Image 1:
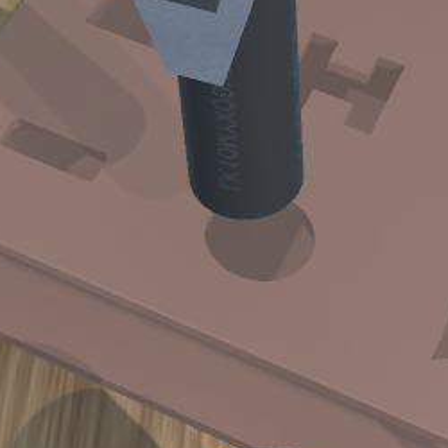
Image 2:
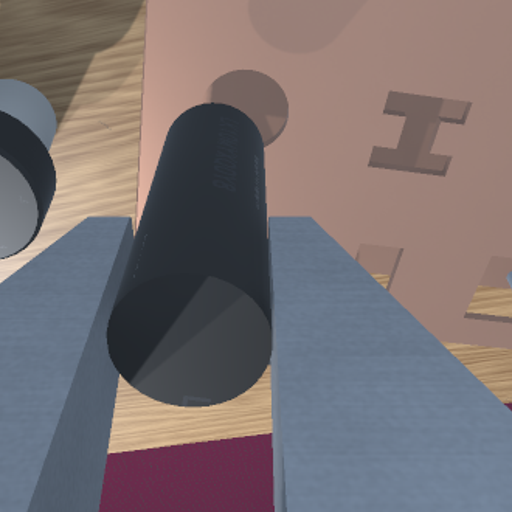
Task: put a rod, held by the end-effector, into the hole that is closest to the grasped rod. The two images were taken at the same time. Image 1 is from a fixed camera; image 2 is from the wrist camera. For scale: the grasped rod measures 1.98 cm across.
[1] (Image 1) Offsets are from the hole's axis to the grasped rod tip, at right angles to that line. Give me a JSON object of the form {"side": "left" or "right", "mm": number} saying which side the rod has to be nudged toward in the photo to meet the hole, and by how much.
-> {"side": "right", "mm": 3.8}
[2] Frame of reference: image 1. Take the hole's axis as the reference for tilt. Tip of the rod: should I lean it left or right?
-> Left.
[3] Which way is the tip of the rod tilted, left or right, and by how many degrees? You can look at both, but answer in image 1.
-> Right, 7.5 degrees
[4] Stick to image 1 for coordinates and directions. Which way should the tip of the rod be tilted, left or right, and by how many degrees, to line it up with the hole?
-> Left, 7.5 degrees
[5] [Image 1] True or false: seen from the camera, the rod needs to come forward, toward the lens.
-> False
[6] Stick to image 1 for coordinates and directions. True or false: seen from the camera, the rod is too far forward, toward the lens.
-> True
